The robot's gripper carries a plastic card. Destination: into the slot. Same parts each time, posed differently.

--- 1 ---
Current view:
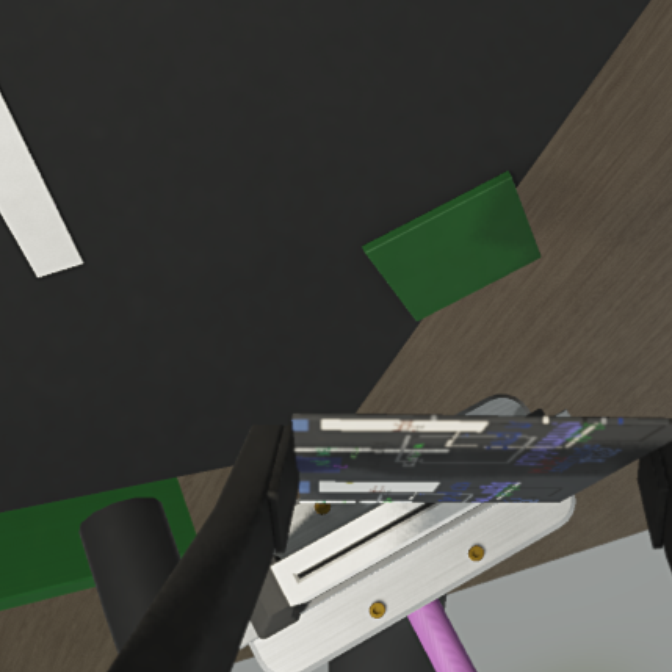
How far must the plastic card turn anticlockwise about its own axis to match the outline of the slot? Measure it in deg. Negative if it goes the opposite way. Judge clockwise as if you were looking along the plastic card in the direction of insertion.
29

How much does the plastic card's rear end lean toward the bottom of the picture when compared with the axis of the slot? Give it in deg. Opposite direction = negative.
-3

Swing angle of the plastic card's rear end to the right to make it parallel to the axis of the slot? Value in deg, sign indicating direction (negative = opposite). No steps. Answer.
-5

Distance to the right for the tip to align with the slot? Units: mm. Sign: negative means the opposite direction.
-3.9

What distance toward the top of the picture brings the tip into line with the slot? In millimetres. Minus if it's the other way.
-2.1
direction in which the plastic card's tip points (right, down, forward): [-0.17, 0.27, 0.95]

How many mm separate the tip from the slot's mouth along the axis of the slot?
Hard to tell from nearly end-on: roughly 0 to 22 mm. A look from the side would help.

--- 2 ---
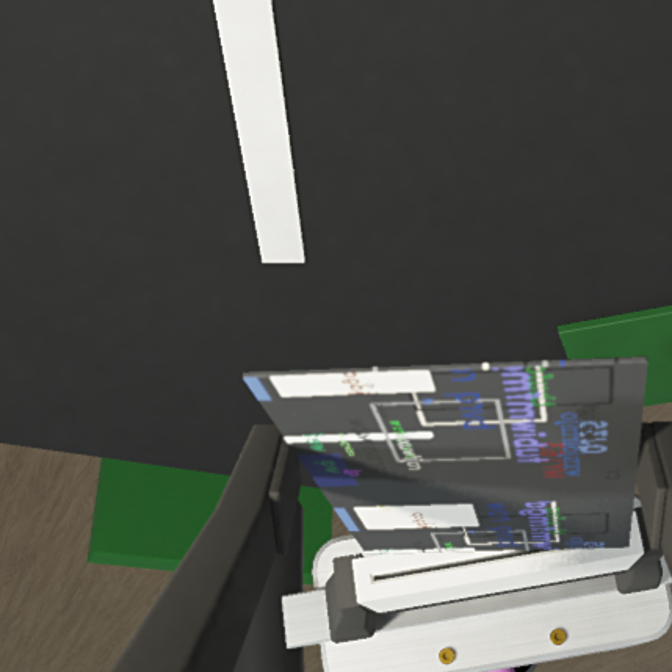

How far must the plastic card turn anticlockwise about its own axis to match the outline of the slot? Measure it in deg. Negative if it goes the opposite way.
9

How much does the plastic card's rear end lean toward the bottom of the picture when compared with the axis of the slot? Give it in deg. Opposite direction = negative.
-9

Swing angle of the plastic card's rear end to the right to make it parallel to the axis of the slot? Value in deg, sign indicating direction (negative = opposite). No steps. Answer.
3

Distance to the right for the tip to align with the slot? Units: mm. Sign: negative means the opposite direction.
0.0

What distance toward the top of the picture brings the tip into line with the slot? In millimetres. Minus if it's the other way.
-0.1
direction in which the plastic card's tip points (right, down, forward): [0.08, 0.46, 0.89]

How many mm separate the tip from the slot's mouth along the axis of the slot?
Hard to tell from nearly end-on: roughly 5 to 29 mm. A look from the side would help.

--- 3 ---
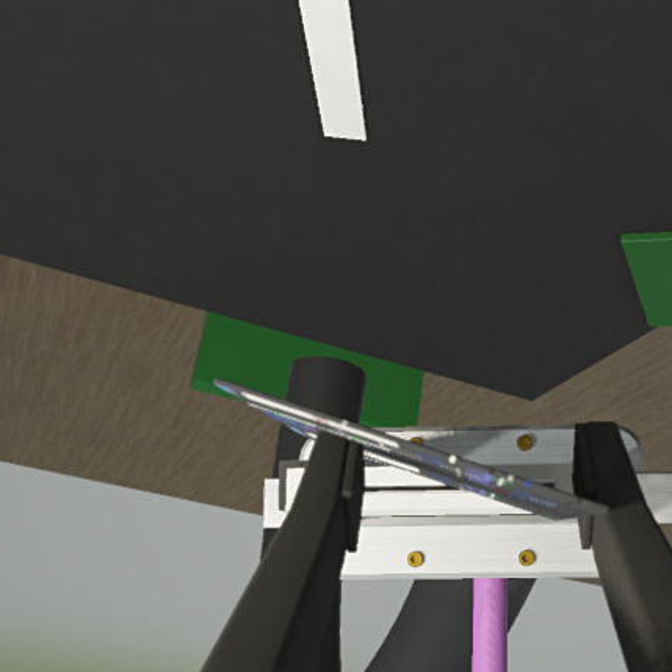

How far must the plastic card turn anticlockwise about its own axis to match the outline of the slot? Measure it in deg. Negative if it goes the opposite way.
19

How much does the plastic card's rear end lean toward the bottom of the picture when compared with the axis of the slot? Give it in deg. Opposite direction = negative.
1

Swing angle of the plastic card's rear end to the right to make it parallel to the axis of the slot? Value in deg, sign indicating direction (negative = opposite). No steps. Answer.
-7

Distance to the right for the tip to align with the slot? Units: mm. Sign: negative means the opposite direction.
-2.1

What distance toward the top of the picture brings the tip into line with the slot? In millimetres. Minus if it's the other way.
-1.6
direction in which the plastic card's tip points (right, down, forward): [-0.03, 0.18, 0.98]

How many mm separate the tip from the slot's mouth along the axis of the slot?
Hard to tell from nearly end-on: roughly 0 to 23 mm. A look from the side would help.

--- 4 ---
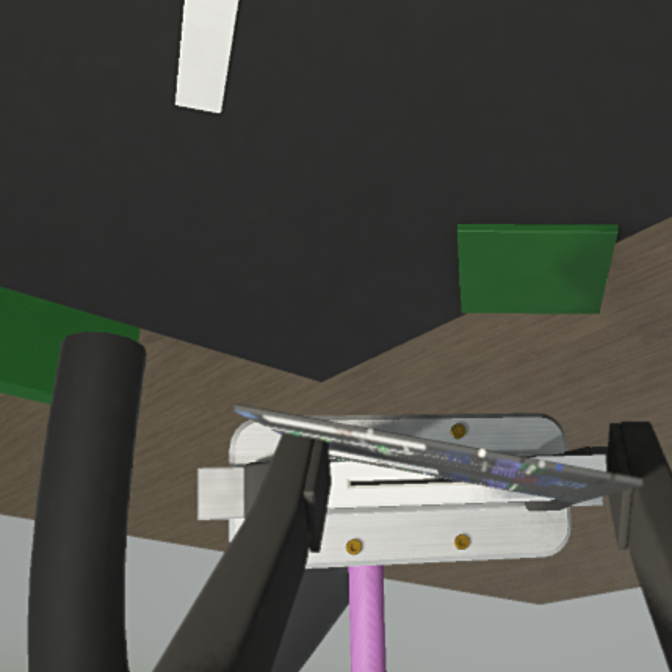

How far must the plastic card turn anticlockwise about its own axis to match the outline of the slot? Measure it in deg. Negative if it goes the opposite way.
13

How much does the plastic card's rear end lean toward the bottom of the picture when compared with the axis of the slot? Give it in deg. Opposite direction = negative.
0

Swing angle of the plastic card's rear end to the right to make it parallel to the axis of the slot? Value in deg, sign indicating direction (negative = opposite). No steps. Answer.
10

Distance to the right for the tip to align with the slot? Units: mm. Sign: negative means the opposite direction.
7.1

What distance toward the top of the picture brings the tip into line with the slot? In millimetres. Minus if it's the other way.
0.4
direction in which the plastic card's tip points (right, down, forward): [-0.03, 0.18, 0.98]

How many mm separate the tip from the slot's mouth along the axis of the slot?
Hard to tell from nearly end-on: roughly 6 to 31 mm. A look from the side would help.

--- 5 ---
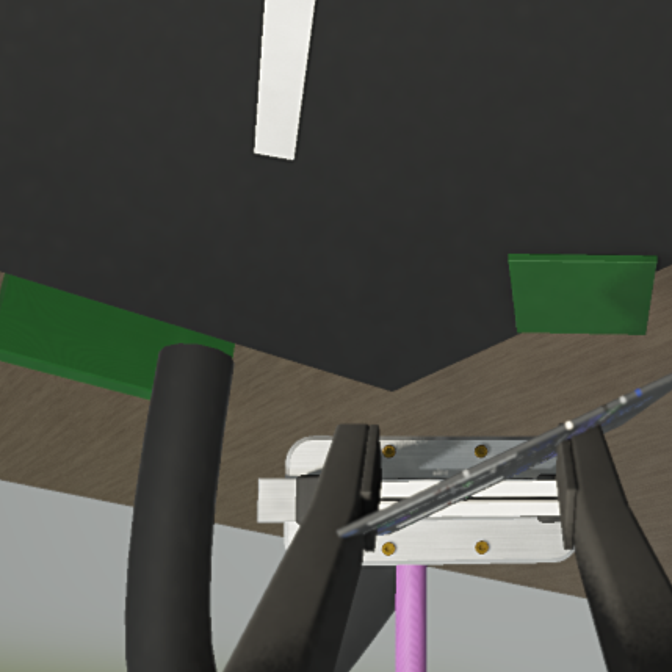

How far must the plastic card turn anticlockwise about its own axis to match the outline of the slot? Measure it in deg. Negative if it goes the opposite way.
-25

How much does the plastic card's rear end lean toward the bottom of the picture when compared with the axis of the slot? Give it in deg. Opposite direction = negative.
0

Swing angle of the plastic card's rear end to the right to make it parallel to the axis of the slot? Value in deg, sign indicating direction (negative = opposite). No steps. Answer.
5

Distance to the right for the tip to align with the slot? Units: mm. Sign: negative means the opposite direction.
-2.5

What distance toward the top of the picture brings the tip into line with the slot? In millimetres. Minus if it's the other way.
-2.7
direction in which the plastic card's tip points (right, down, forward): [-0.03, 0.18, 0.98]

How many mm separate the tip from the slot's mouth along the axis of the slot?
Hard to tell from nearly end-on: roughly 60 to 90 mm. A look from the side would help.

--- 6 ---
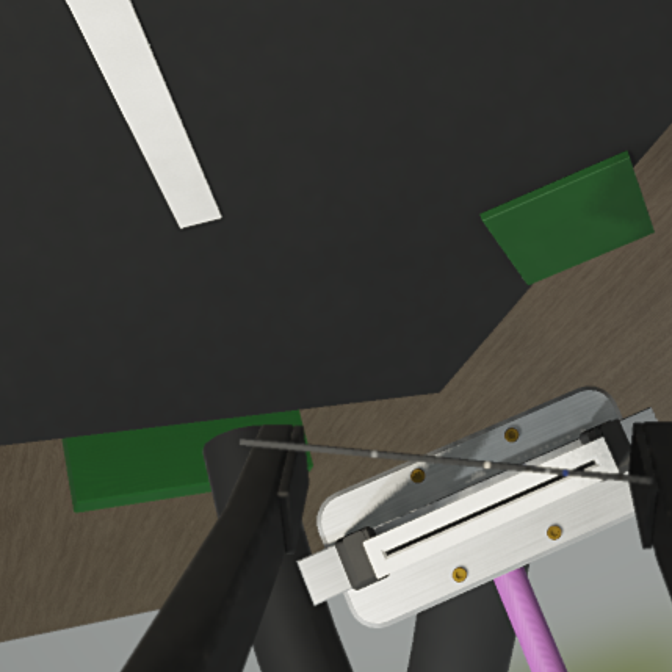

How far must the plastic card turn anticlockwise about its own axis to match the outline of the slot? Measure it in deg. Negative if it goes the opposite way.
29

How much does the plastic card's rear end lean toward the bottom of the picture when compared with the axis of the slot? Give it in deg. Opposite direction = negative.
2

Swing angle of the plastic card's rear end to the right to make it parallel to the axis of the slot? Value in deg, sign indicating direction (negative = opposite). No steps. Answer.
3

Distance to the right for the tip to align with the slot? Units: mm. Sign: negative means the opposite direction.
-0.1

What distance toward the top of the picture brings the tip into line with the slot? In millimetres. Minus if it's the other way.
-9.3
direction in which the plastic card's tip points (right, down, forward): [0.06, 0.12, 0.99]

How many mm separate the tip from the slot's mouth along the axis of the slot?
Hard to tell from nearly end-on: roughly 22 to 48 mm. A look from the side would help.

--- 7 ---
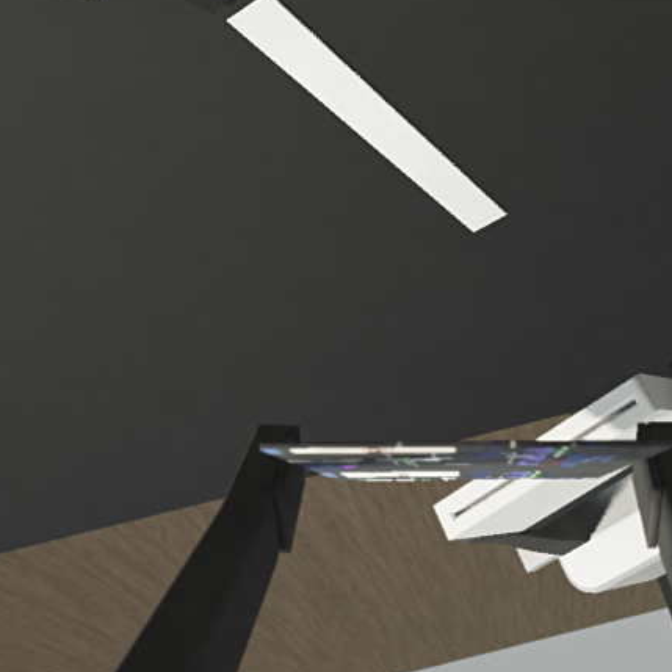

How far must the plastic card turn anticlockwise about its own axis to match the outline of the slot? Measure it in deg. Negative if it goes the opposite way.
27

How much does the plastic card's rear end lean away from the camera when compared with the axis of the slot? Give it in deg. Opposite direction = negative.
-33

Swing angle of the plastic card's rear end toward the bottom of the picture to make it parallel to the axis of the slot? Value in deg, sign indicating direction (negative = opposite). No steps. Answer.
3

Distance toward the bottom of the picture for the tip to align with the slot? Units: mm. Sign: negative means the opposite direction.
-3.5

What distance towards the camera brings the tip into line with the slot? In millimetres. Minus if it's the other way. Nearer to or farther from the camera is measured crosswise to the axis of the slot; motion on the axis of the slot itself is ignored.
2.6
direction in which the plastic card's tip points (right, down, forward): [-0.03, 0.18, 0.98]
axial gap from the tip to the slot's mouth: 26.3 mm

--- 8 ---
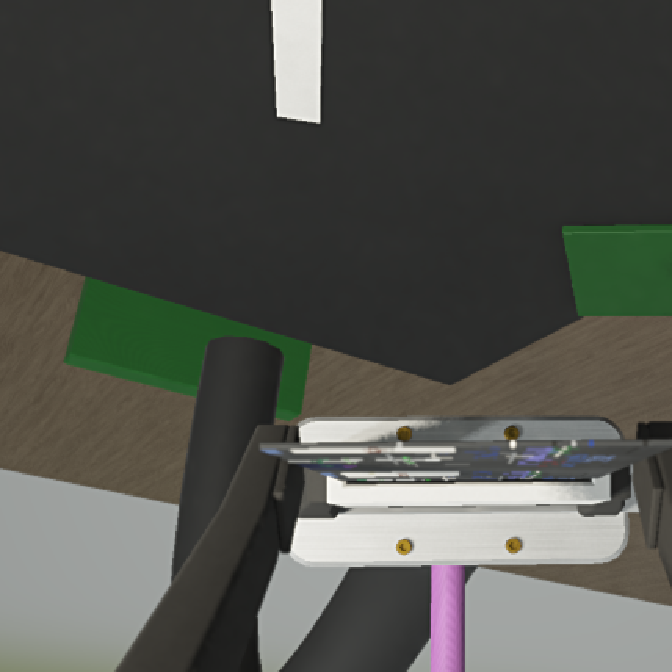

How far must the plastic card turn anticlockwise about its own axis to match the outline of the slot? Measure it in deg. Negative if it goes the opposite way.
0

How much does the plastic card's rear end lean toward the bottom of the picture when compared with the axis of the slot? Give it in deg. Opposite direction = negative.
0

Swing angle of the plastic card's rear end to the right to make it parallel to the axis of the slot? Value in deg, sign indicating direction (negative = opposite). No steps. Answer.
0

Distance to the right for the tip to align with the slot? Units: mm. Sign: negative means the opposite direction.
0.0

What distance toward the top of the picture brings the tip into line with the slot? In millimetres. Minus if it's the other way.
0.0
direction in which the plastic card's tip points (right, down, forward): [-0.03, 0.18, 0.98]

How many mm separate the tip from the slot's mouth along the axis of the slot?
Hard to tell from nearly end-on: roughly 4 to 28 mm. A look from the side would help.
